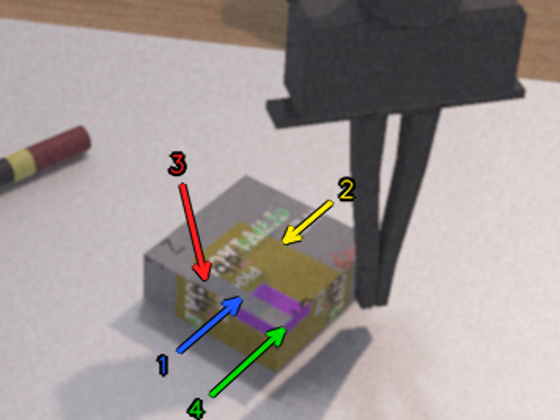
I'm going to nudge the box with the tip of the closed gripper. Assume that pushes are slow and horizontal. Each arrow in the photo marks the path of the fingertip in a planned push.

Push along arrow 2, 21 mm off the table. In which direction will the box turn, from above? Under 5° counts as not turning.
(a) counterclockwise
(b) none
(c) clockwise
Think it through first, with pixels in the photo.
The push goes from [330, 203] to [285, 240].
In the photo, it goes mostly left.
The center of mass is at [260, 268]. Projected to the push's height, it's at [260, 260].
The push's line passes through the center of mass.
Pushing left, through the center of mass, slides it with almost no turn.
Answer: b
